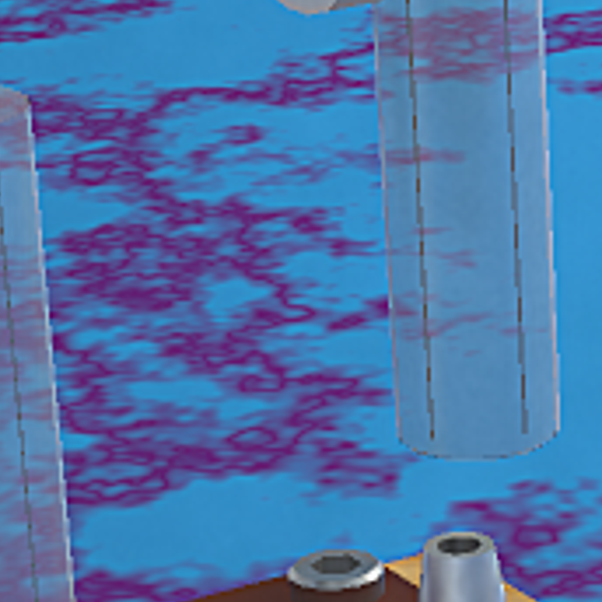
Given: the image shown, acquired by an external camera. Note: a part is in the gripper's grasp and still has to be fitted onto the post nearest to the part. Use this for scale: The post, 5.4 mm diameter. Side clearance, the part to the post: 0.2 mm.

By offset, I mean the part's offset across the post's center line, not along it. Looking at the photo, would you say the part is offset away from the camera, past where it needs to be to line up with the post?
Yes

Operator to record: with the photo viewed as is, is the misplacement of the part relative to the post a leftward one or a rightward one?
Rightward

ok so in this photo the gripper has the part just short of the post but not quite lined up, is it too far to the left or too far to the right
too far to the right
